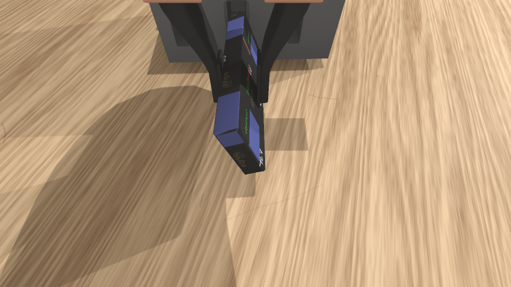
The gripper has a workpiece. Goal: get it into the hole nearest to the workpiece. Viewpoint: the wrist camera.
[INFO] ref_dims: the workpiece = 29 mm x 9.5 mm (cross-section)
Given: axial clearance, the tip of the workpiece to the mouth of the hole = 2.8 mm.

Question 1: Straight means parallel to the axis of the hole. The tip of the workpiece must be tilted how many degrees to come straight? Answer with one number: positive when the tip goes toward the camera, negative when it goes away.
+4°

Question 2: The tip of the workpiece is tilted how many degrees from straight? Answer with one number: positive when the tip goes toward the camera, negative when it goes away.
-4°

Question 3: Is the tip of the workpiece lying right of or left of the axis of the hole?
Right

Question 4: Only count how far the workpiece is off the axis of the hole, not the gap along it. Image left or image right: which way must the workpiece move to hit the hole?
Image left

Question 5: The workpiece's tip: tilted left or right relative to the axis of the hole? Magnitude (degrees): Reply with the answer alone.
Right, 3 degrees

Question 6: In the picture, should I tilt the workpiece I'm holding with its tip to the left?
Yes

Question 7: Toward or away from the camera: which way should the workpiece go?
Toward the camera

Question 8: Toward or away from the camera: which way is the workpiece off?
Away from the camera

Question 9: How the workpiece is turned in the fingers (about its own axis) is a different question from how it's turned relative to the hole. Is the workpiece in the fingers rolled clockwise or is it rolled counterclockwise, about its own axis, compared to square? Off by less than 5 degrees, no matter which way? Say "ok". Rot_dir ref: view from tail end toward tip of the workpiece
Counterclockwise

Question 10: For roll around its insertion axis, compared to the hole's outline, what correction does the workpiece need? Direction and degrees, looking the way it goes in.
Clockwise 20°

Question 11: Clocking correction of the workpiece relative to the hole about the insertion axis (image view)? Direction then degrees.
CW 20 deg

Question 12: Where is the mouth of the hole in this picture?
(237, 29)

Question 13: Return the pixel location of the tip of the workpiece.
(246, 36)

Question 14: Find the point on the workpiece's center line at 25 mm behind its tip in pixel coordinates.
(245, 61)

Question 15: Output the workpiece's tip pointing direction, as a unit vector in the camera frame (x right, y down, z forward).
[0.00, -0.78, 0.62]

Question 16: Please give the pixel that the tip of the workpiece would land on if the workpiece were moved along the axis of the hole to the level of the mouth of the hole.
(246, 33)

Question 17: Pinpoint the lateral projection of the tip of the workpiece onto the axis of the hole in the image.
(237, 32)
